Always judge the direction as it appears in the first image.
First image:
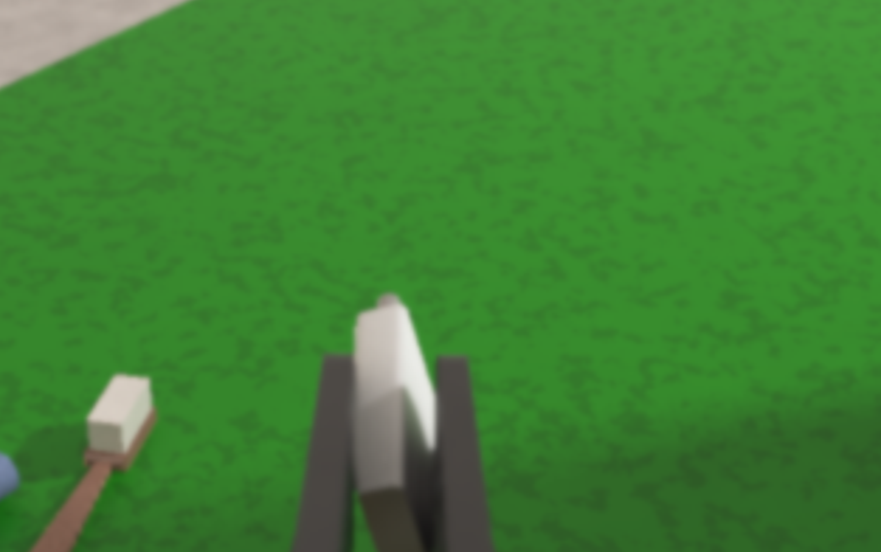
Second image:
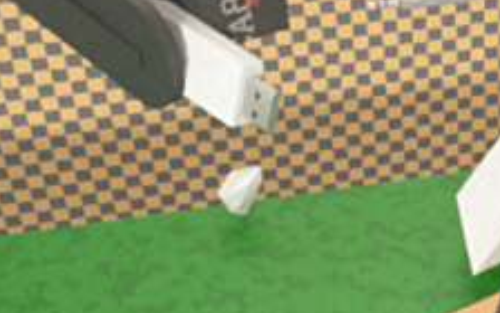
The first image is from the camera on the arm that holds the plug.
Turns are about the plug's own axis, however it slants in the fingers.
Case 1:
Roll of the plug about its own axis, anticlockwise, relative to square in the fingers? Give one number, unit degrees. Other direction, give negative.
16

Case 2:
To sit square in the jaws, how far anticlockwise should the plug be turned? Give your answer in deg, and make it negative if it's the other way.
-16
